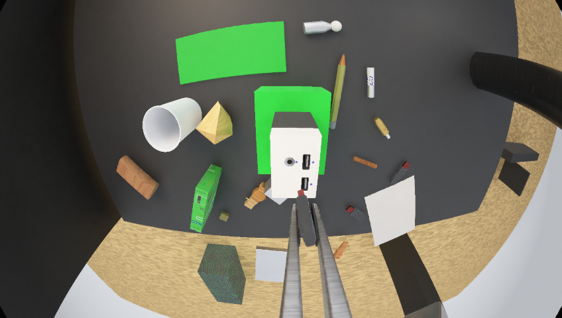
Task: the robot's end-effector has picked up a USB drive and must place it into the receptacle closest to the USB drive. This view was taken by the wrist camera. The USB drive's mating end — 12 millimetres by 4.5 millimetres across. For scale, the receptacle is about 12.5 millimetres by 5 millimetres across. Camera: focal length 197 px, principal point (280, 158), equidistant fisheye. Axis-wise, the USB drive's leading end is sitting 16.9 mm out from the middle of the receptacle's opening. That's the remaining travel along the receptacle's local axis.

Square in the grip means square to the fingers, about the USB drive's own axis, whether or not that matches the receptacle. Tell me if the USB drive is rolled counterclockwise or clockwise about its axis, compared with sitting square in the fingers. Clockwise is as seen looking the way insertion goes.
counterclockwise
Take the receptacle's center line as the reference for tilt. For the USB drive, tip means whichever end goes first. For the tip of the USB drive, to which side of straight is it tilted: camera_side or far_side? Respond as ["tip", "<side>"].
["tip", "far_side"]
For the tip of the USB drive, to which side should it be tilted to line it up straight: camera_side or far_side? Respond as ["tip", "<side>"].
["tip", "camera_side"]
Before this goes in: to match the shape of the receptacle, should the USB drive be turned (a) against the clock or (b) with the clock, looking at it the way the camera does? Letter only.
b
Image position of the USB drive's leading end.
(302, 196)
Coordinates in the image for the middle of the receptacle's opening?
(304, 184)
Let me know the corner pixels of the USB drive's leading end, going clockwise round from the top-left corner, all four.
(297, 190), (303, 188), (306, 202), (301, 203)
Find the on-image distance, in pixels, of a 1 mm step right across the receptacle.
1.2
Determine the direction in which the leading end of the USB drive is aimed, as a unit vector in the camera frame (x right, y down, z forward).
[0.02, -0.30, 0.95]
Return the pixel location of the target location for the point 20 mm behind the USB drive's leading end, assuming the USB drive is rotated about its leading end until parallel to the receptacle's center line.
(304, 214)
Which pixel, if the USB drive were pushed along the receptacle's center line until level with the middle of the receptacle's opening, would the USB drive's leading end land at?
(300, 184)
